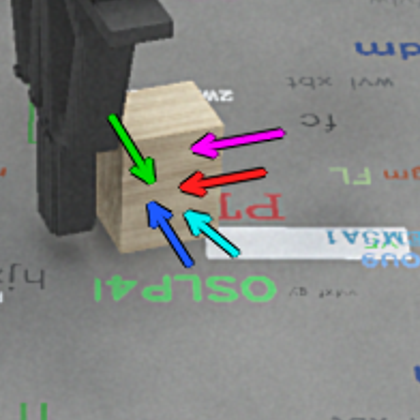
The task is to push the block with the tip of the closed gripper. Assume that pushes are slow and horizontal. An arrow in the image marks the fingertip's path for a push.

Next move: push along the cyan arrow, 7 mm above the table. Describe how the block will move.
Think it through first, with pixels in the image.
The push goes from (235, 253) to (188, 214).
In the image, it goes mostly left.
The center of mass is at (156, 167). Projected to the push's height, it's at (155, 203).
The push's line passes above the center of mass.
Pushing left, above the center of mass, turns it counterclockwise.
Answer: It slides, and turns counterclockwise by about 25° (seen from above).
